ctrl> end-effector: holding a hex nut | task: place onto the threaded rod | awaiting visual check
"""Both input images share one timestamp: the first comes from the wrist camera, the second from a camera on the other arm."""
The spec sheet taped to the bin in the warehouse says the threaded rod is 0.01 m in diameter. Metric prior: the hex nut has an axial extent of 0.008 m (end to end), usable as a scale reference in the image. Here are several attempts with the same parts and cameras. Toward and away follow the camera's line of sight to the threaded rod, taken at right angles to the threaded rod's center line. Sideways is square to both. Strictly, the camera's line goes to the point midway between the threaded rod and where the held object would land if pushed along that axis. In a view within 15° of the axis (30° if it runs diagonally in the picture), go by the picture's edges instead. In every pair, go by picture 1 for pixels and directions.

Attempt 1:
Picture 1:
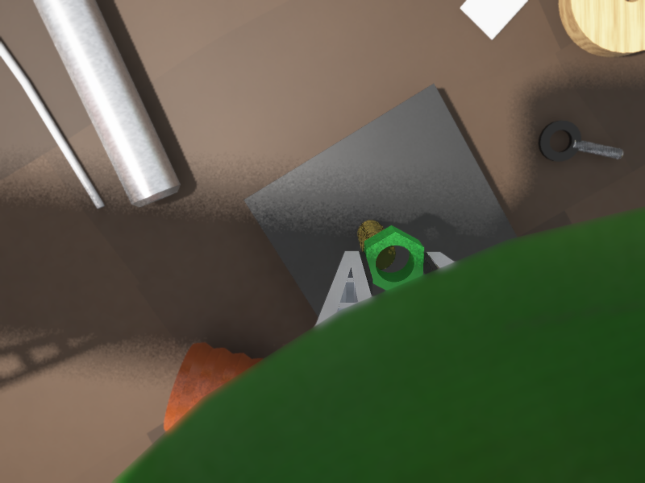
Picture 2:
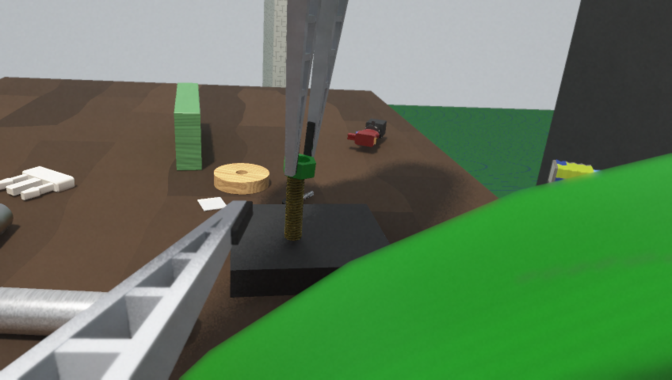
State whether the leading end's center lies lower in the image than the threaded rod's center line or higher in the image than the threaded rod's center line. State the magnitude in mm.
0 mm
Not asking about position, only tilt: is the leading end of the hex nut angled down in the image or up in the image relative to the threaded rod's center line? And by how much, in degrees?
4° up
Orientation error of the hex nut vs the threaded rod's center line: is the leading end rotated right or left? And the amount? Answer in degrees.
1° left
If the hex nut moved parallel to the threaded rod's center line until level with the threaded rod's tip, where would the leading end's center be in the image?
(390, 254)
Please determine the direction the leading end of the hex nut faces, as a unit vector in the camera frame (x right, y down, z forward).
[0.00, -0.26, 0.97]

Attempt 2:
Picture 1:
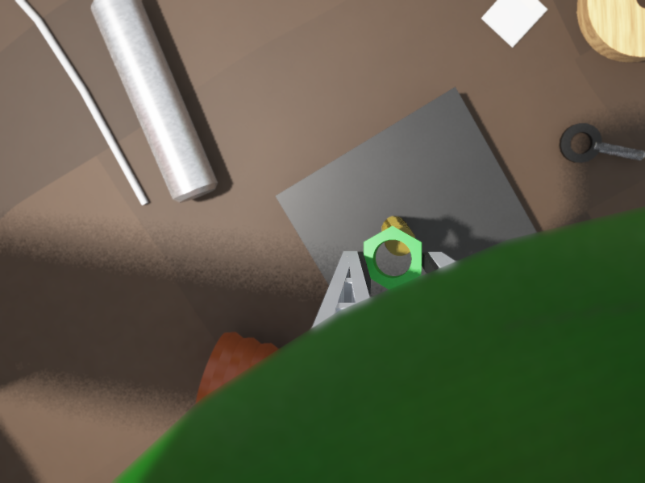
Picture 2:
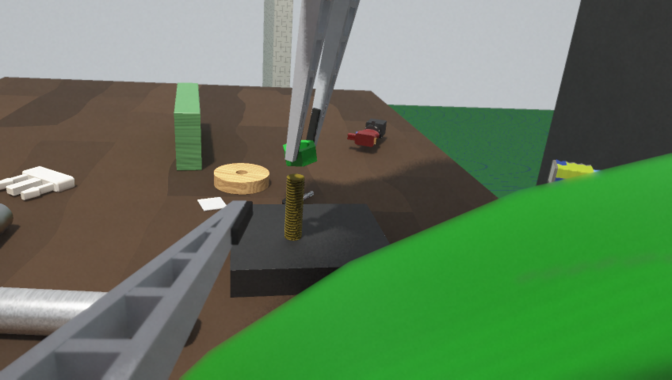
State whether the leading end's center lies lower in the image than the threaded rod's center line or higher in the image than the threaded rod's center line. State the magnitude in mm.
4 mm lower
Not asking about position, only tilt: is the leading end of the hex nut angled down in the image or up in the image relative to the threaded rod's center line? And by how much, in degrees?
8° down
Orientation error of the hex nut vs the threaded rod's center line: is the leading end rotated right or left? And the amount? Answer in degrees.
6° right
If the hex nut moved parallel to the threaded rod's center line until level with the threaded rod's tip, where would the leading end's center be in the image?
(392, 252)
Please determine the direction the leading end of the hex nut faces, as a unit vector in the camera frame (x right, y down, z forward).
[0.20, 0.00, 0.98]

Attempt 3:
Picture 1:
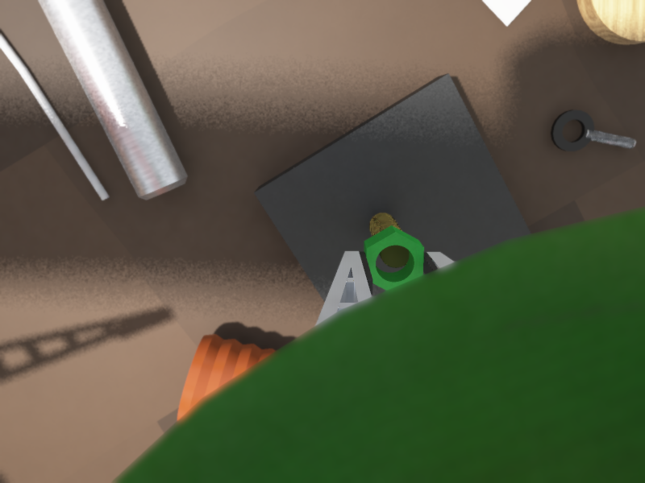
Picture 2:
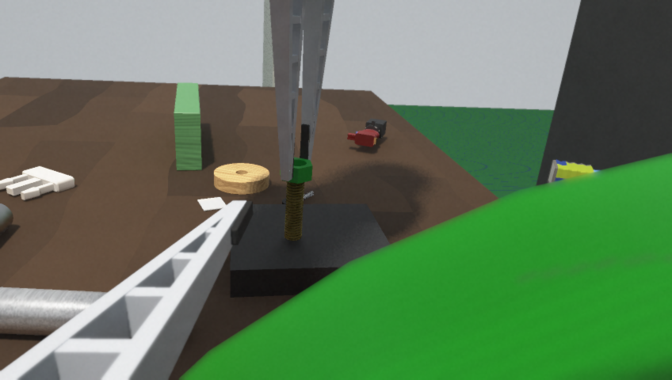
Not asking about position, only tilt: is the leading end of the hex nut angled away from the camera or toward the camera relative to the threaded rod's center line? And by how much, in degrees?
0°
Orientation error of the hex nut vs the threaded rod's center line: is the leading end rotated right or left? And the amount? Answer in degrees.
0°
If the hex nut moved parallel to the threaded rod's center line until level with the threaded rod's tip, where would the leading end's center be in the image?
(390, 255)
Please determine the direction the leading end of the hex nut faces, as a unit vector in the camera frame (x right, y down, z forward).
[0.00, -0.26, 0.97]

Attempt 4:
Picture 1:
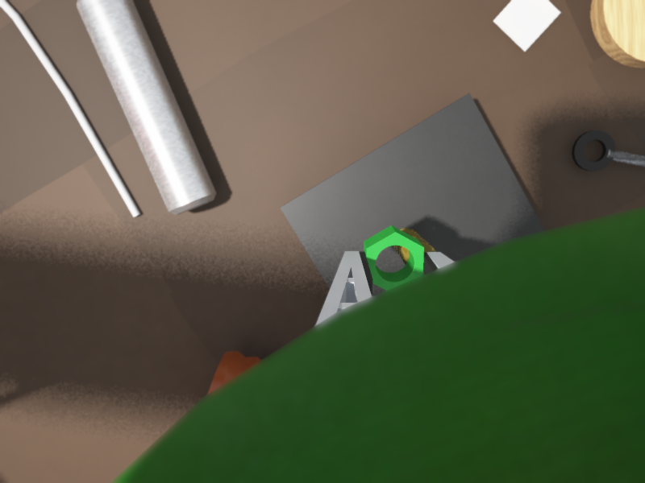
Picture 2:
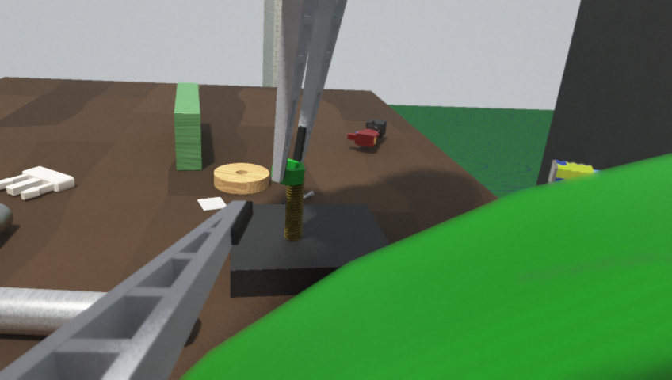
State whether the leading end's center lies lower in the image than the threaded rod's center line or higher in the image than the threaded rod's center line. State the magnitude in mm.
1 mm higher
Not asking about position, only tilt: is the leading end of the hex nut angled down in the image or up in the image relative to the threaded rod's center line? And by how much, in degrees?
6° up
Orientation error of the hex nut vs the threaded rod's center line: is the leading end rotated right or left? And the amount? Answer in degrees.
2° left
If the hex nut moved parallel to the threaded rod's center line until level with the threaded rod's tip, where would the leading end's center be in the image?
(390, 254)
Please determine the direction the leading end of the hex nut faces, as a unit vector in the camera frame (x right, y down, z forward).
[0.00, -0.26, 0.97]
